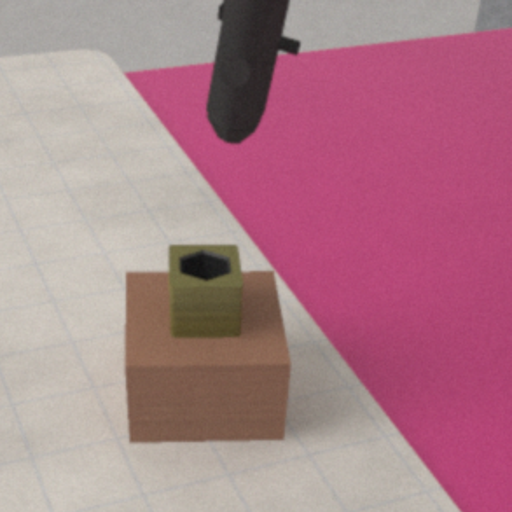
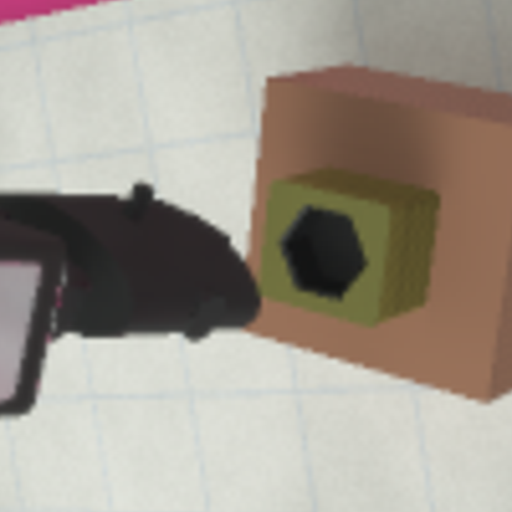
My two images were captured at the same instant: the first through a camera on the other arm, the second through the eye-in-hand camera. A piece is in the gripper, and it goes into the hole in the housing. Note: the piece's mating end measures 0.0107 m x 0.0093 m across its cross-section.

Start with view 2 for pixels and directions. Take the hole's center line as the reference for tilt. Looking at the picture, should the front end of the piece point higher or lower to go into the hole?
higher

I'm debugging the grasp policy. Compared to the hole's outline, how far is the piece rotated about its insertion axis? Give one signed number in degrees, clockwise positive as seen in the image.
17°

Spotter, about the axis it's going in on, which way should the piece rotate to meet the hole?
Counterclockwise

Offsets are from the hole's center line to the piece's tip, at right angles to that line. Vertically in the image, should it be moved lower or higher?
Lower

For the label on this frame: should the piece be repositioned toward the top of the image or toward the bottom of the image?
Bottom

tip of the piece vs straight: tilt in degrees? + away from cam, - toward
+4°

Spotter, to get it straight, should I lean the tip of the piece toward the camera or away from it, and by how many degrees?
Toward the camera, 4°

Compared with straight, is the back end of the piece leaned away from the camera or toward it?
Toward the camera

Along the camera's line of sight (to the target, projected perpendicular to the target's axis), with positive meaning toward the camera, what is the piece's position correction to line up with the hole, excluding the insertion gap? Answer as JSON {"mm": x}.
{"mm": -4}

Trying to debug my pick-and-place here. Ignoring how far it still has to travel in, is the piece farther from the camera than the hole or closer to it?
Closer
